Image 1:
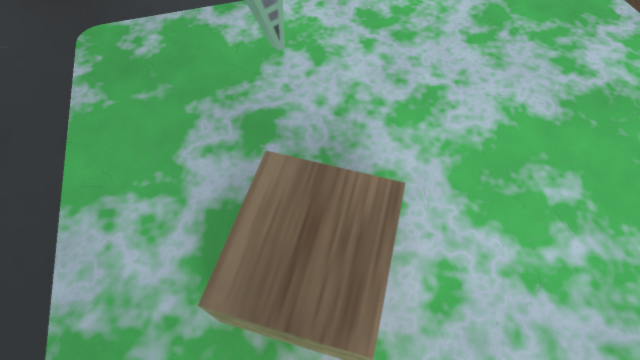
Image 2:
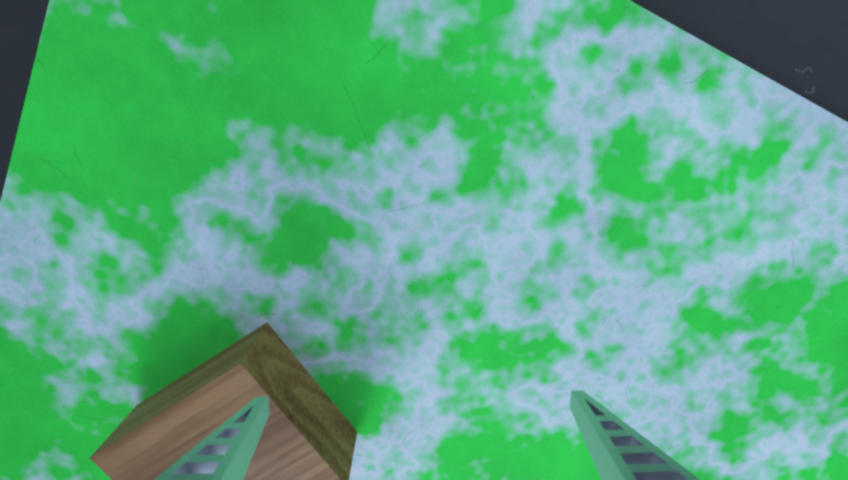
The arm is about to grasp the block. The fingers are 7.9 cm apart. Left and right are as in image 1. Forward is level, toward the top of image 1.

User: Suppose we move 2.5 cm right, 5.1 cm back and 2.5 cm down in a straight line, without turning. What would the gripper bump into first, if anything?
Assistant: Nothing
